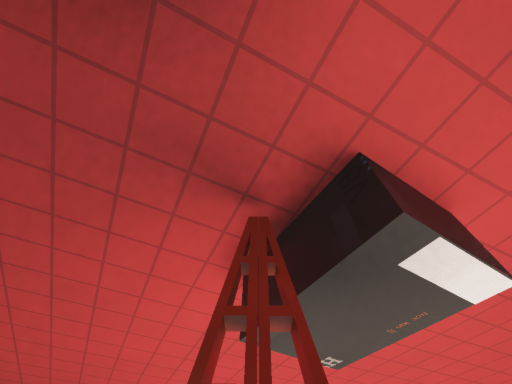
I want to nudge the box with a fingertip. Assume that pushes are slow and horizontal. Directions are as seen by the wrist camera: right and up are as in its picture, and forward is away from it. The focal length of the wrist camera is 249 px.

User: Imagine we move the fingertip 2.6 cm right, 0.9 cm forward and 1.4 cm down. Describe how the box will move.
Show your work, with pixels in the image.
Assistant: The push goes from (258, 220) to (315, 248).
In the image, it goes mostly right.
The center of mass is at (347, 276). Projected to the push's height, it's at (341, 261).
The push's line passes through the center of mass.
Pushing right, through the center of mass, slides it with almost no turn.
Answer: It slides along with almost no turn.
